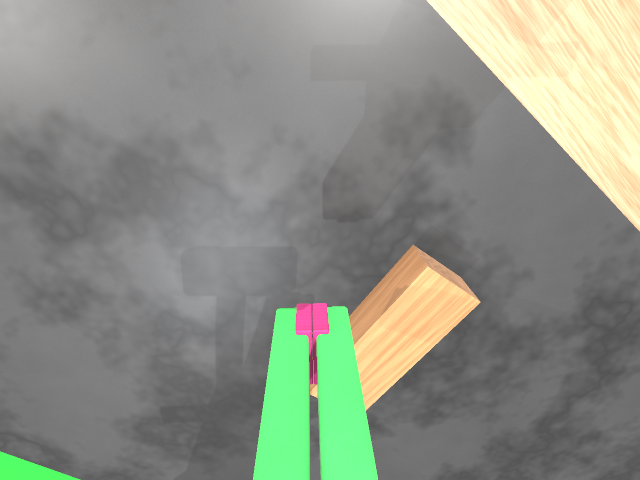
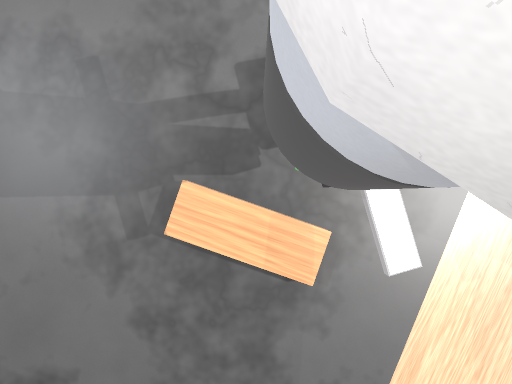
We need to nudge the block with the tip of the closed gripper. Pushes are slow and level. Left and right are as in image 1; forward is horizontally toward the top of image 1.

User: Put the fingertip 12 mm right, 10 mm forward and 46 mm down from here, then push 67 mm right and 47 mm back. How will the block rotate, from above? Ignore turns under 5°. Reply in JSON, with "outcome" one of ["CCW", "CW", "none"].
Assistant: {"outcome": "CW"}
